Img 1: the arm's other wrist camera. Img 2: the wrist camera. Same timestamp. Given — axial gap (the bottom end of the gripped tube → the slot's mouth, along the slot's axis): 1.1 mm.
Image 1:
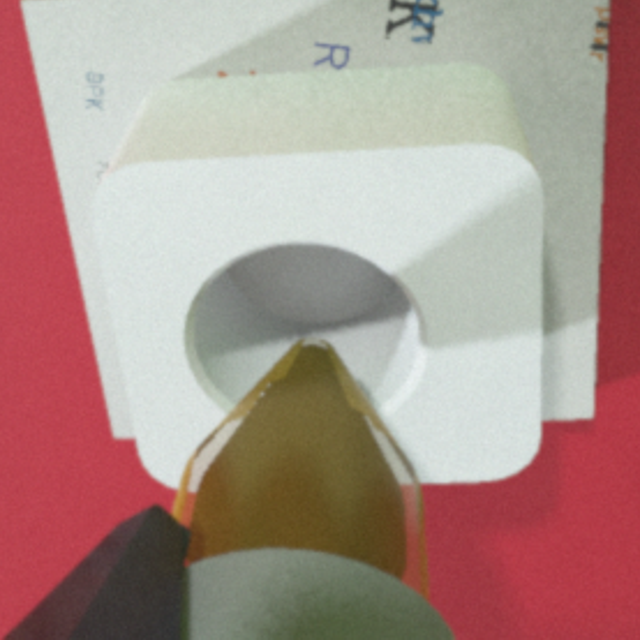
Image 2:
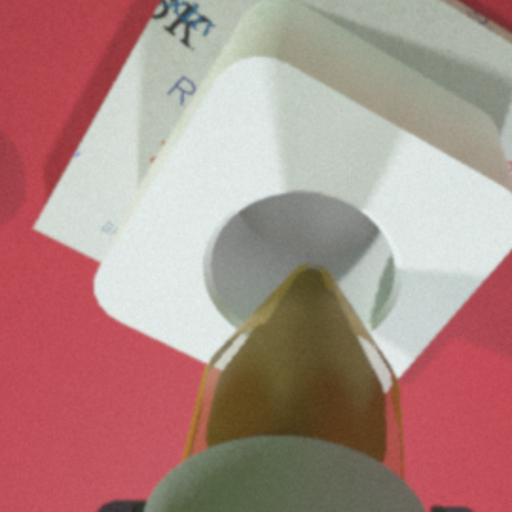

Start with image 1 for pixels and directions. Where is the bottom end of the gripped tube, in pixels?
[312, 357]
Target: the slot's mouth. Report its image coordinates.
[305, 345]
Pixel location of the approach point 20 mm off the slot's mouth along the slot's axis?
[295, 455]
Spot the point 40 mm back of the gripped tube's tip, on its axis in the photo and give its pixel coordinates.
[290, 630]
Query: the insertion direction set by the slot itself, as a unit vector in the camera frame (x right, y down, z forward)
[0.02, -0.39, 0.92]
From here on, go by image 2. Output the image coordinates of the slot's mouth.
[302, 275]
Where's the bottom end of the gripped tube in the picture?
[311, 279]
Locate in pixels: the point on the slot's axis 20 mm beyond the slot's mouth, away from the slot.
[291, 366]
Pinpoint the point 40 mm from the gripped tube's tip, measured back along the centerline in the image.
[290, 502]
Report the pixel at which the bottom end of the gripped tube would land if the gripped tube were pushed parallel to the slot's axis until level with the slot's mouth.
[311, 275]
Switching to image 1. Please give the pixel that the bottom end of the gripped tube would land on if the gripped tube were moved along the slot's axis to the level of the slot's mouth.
[313, 352]
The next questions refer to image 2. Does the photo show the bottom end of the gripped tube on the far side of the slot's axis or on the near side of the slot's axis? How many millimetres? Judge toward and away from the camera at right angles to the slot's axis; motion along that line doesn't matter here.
Near side, 0.2 mm
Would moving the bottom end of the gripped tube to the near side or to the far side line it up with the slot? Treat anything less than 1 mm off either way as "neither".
neither
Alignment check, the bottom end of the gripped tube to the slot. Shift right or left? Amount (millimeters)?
Left, 1.6 mm
